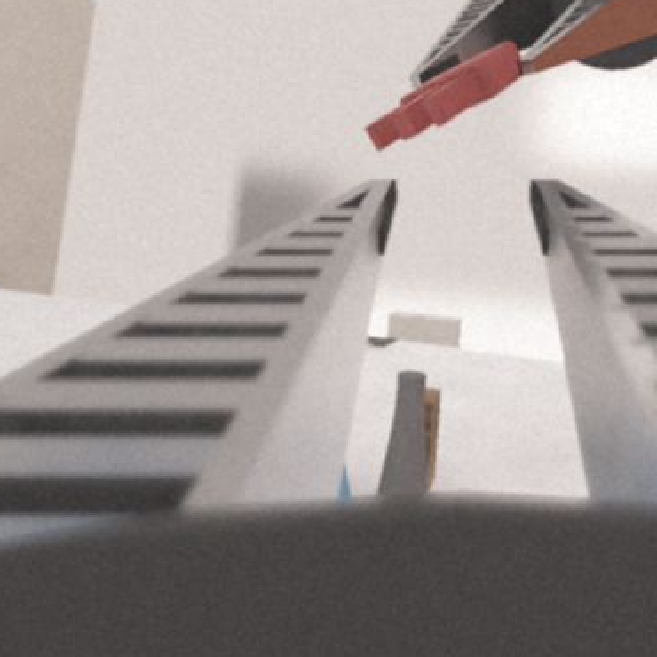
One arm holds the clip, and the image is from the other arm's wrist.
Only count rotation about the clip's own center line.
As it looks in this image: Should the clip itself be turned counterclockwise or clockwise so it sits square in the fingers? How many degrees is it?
clockwise, 14°
